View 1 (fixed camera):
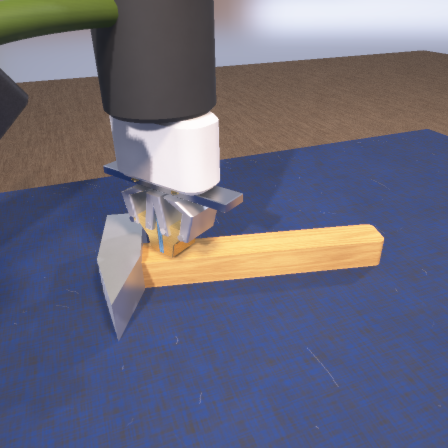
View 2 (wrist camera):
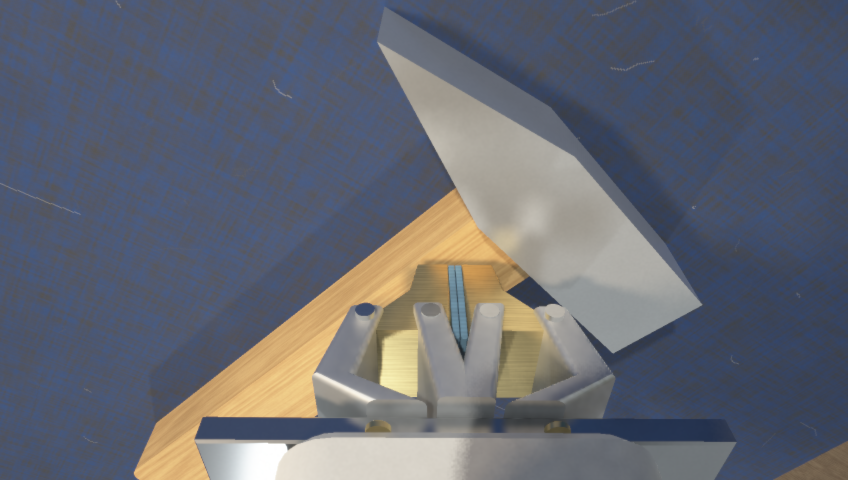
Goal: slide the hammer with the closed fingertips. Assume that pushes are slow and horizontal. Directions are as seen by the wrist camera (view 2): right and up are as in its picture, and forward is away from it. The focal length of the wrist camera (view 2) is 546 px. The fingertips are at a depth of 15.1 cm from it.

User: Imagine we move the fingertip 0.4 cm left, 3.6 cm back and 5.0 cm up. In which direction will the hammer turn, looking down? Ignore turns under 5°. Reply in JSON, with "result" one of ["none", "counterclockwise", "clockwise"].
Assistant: {"result": "clockwise"}

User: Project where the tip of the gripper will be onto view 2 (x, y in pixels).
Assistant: [443, 79]

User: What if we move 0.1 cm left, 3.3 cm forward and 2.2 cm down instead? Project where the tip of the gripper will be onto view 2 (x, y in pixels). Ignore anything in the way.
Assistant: [443, 352]

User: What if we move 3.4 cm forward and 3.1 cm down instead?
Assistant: [447, 378]
